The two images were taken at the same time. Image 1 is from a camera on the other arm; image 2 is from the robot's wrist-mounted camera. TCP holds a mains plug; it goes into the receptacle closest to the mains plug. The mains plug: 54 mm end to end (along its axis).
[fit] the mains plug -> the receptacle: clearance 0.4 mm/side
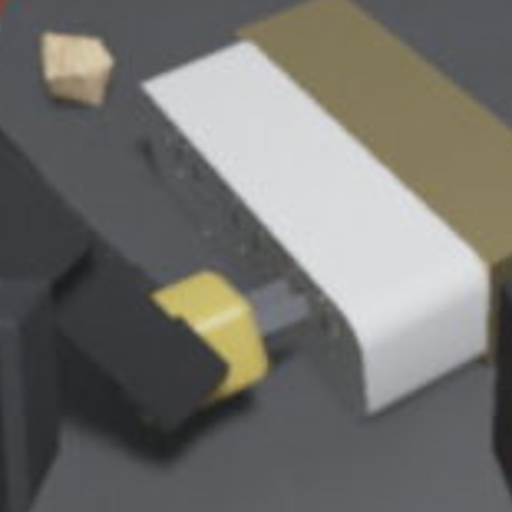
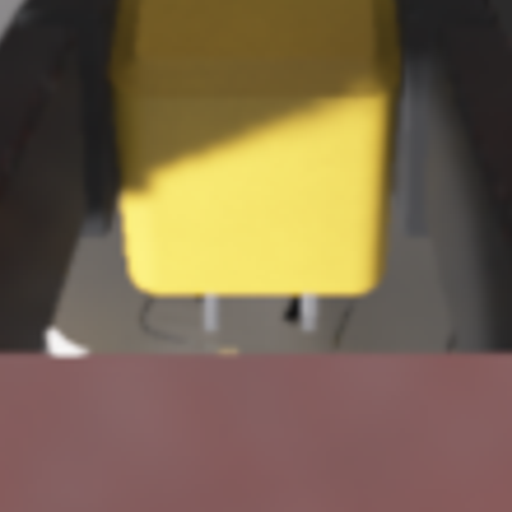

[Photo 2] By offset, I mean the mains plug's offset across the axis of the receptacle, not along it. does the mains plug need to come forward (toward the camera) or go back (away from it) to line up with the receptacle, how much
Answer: back, 5.7 mm
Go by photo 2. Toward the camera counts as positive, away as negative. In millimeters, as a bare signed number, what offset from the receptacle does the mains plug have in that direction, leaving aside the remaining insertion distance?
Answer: 5.7
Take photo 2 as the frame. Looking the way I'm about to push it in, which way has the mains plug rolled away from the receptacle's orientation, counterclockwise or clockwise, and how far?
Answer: Counterclockwise, 19°.
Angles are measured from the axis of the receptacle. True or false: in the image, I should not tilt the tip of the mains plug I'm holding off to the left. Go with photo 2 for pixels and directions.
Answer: True
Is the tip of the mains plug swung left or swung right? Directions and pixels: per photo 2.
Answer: It's swung left.
